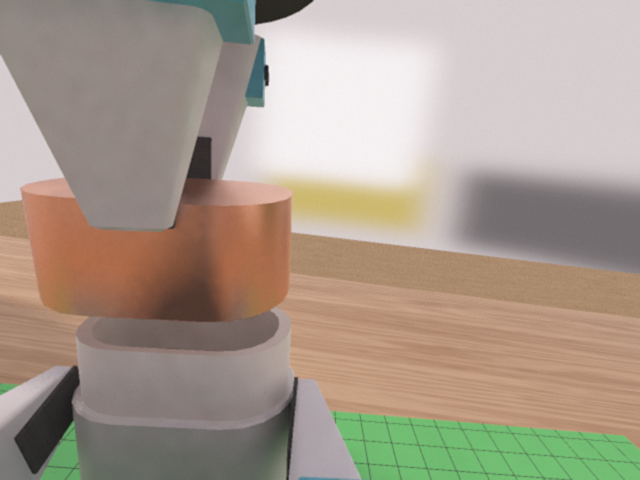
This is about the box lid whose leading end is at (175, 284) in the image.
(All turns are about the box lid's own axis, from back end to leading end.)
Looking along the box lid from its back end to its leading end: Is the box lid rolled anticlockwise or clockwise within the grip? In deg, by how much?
Clockwise, 7°
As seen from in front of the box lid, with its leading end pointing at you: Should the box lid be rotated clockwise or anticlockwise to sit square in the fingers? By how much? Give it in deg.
Clockwise, 7°
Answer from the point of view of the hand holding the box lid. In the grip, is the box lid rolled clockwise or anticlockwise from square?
Clockwise
